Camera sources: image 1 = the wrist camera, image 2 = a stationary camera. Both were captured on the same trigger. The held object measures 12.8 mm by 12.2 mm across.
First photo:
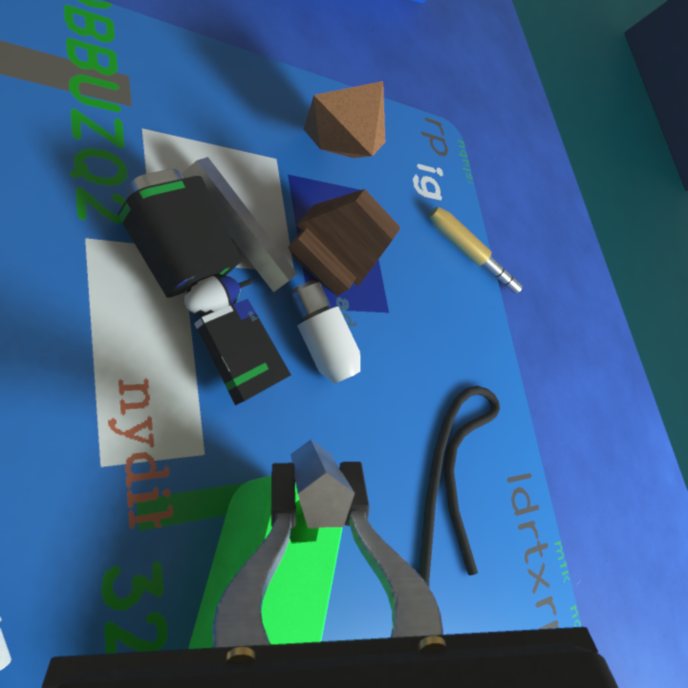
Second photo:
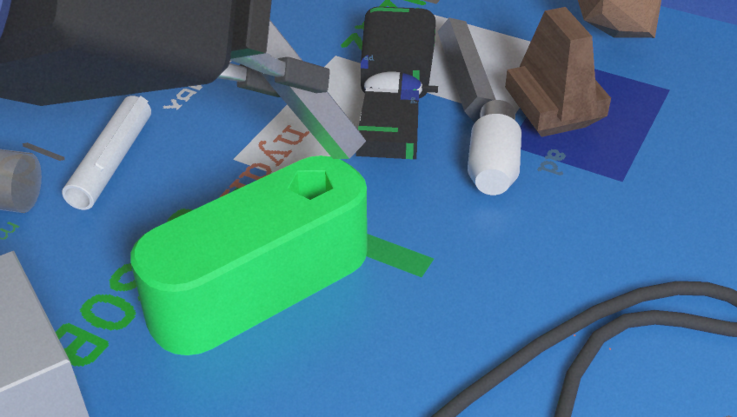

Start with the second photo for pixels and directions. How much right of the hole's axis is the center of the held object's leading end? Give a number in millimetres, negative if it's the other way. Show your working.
Tip at [349, 146], hole at [310, 183]
Gap along the axis ≈ 3.5 mm
Pushed straight in, it lands at [349, 154]
Its miss has a component of 39.8 px right
Scale that way ≈ 3.13 px/mm
Offset = 39.8 / 3.13 = 12.7 mm
=> 12.7
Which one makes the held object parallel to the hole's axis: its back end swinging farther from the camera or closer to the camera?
Closer
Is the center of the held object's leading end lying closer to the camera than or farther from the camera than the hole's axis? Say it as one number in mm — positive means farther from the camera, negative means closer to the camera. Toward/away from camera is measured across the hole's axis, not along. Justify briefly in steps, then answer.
The second photo: tip at [349, 146], hole at [310, 183]
The first photo: tip at [310, 460], hole at [302, 521]
Let g be the gap along the axis, d the offset away from the second photo's camera, and s the offset to the right in the second photo
s ≈ 12.7 mm
In the second photo it looks 11.2 mm out along the axis: 0.75 g + 0.66 d - 0.02 s = 11.2
In the first photo it looks 3.7 mm out along the axis: 0.52 g - 0.51 d + 0.69 s = 3.7
Solving: g = 3.4 mm, d = 13.4 mm
=> 13.4
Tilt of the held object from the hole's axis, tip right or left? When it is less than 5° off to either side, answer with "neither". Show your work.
Tip at [349, 146]
30 mm back along its center line: [295, 80]
If it were straight, that would be at [347, 69]
The difference has a component of 53.3 px left
At about 3.3 px/mm, that's 53.3 / 3.3 = 16.2 mm
Its back end leans asin(16.2 / 30) = 33° that way, so its tip points right
=> Right
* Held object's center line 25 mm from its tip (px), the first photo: [316, 475]
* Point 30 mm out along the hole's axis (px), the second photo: [306, 106]
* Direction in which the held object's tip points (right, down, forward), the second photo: [0.54, 0.64, 0.55]
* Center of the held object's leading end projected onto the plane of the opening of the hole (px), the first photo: [304, 461]
